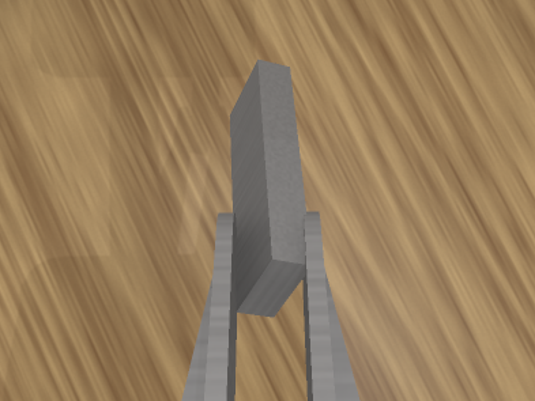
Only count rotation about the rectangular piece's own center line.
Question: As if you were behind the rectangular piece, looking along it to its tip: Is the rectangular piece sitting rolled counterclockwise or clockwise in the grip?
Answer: Clockwise
